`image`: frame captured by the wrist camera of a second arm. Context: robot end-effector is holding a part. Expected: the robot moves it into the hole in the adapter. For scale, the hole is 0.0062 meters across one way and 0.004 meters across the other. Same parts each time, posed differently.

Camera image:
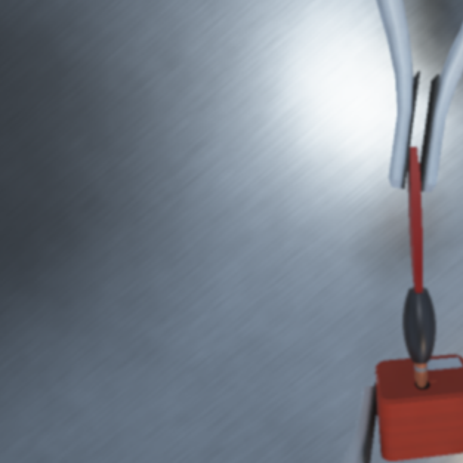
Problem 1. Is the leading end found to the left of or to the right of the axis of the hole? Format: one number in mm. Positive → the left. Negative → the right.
0.3
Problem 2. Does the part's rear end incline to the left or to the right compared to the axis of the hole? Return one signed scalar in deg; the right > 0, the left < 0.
0

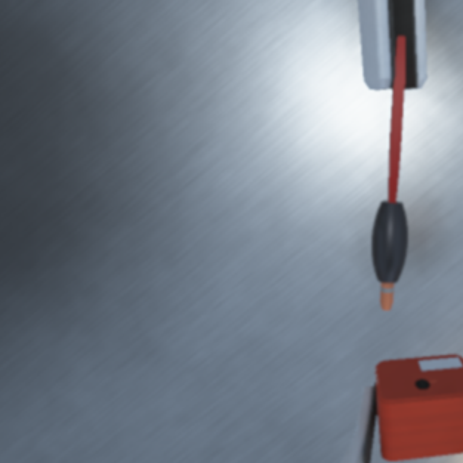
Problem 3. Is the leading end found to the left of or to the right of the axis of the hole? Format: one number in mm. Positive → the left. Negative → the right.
8.1
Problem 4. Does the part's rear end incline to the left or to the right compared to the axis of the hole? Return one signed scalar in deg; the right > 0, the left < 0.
6

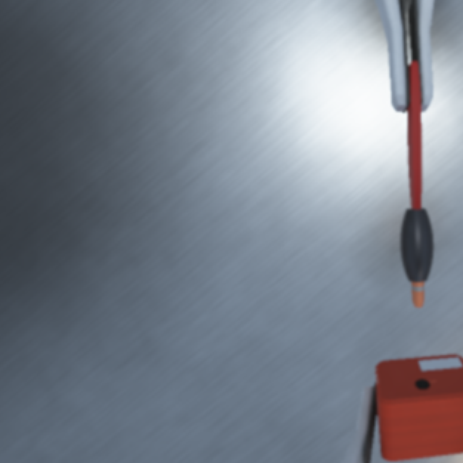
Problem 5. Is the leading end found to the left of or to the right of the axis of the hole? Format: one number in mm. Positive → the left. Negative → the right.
0.4
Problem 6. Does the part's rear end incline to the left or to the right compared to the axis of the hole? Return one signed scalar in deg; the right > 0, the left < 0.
1

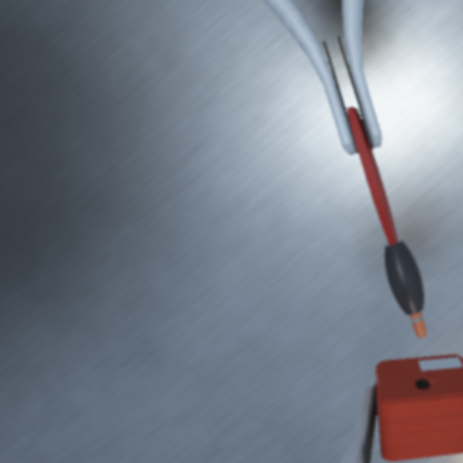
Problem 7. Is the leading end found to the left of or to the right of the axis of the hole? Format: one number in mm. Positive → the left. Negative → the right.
-0.4
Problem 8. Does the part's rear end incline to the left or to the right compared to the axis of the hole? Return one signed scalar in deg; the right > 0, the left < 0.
-15

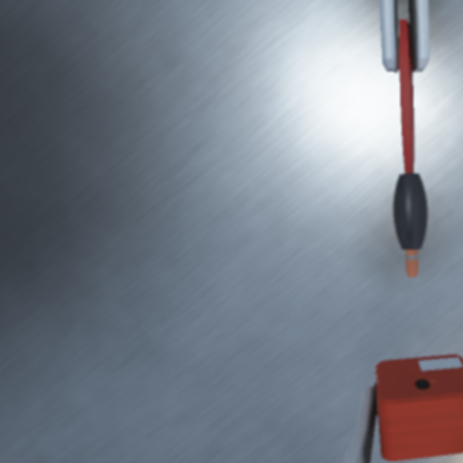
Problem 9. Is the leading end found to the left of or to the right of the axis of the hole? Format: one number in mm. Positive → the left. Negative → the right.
1.5
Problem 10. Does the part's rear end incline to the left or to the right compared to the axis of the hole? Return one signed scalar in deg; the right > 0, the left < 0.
0

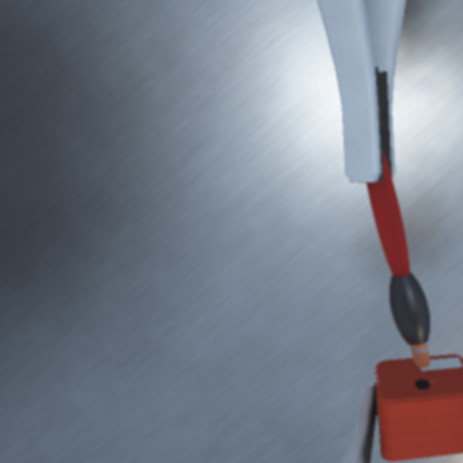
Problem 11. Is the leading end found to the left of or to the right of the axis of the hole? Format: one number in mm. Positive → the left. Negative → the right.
-0.4
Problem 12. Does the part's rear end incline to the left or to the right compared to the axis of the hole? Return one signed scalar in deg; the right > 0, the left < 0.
-11

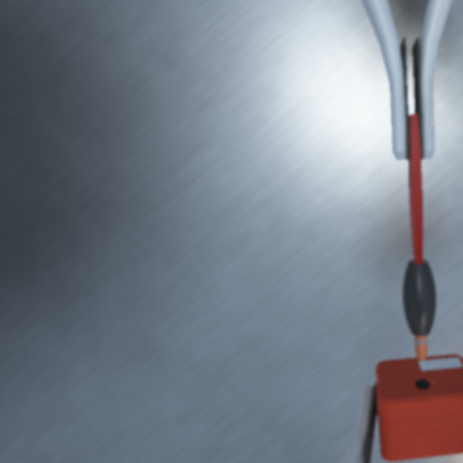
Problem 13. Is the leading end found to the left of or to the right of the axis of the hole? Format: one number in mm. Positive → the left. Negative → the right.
0.0
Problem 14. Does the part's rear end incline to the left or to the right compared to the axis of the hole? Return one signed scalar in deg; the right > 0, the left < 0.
0

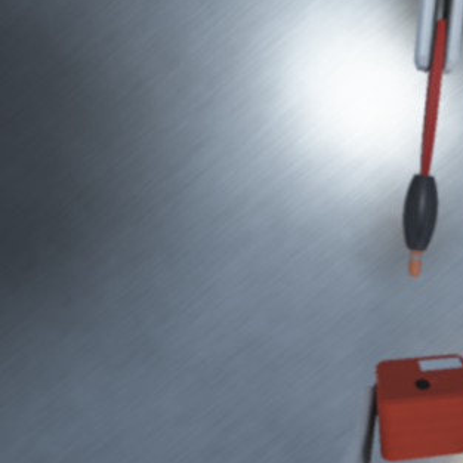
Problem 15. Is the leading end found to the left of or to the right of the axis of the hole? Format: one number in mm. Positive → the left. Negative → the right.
1.2
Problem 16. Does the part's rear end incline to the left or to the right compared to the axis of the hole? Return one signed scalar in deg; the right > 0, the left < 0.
8
